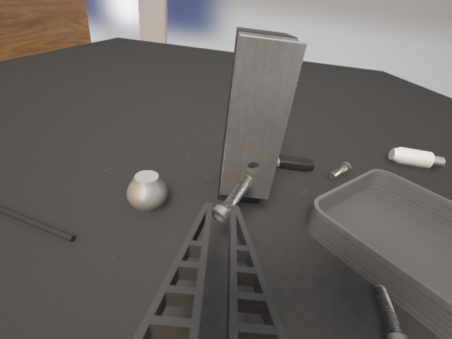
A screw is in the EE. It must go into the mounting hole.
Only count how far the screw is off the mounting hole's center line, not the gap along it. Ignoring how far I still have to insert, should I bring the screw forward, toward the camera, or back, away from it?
I should bring it forward.

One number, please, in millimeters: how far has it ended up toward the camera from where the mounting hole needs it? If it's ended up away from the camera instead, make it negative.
-1 mm

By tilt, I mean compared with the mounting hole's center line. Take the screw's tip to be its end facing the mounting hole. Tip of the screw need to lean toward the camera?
No

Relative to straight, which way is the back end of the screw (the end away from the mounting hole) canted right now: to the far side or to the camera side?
Far side

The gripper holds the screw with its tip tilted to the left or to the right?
The tip is tilted to the right.

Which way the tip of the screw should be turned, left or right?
It should be turned to the left.

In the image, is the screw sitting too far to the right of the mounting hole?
No

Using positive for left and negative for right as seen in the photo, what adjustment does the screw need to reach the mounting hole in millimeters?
-3 mm
